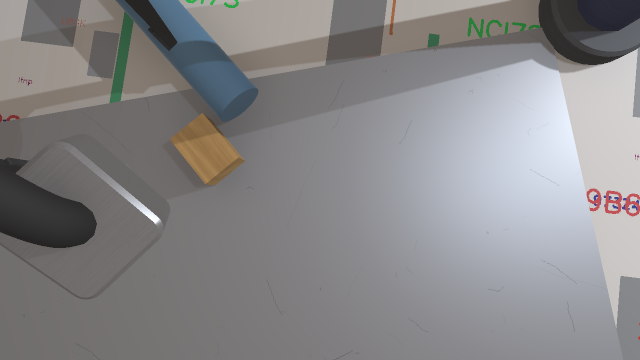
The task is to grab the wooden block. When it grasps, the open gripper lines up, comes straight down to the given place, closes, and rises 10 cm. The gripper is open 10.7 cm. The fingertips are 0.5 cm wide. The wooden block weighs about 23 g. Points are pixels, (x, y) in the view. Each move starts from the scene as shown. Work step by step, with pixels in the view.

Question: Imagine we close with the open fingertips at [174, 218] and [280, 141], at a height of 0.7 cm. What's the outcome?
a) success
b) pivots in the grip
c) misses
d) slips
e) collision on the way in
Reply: Way in: clear.
Between the pads: nothing. They close 0.2 cm to the side of it.
Answer: c

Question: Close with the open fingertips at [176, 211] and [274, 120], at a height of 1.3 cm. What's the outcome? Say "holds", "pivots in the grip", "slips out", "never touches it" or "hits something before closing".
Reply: Way in: clear.
The fingers overlap it by 1.3 cm from their tips.
Width at the pads: 3.2 cm
Once gripped, the pads press on it head-on.
Weight: about 23 g
Center of mass: [208, 150], 1.9 cm horizontally from the middle of where it's gripped
The pads can hold that.
Answer: holds
